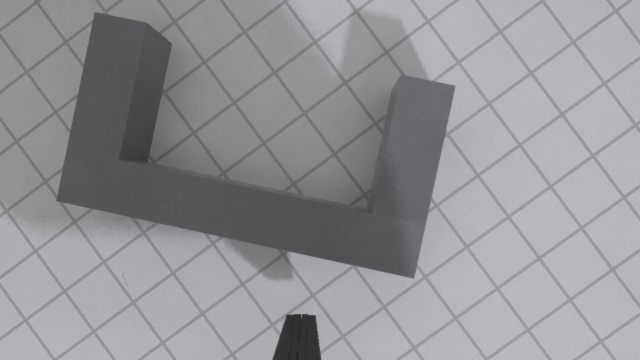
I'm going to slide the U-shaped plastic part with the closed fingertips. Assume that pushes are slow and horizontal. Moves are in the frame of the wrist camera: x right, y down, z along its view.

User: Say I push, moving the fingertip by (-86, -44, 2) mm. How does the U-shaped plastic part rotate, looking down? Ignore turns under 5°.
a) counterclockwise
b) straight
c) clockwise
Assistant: b

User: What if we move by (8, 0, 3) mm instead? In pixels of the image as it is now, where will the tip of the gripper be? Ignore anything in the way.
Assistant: (325, 320)
